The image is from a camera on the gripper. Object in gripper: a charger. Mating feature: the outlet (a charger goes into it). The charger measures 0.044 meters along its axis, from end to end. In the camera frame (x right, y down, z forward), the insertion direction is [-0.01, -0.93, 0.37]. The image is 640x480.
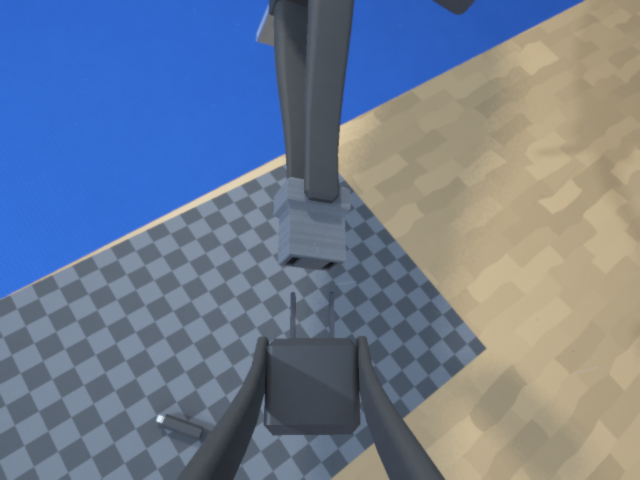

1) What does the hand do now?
Turn the charger 22 degrees clockwise, as seen from its rear end. Shift the charger 8.0 mm to the near side. Then guide it straight in.
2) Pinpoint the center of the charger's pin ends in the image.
(312, 294)
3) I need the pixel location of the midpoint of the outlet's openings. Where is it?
(311, 263)
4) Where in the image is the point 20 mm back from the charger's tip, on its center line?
(312, 355)
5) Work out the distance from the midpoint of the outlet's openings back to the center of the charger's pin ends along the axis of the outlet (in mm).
8.1
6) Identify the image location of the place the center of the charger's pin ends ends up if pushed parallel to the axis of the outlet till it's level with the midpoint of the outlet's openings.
(312, 271)
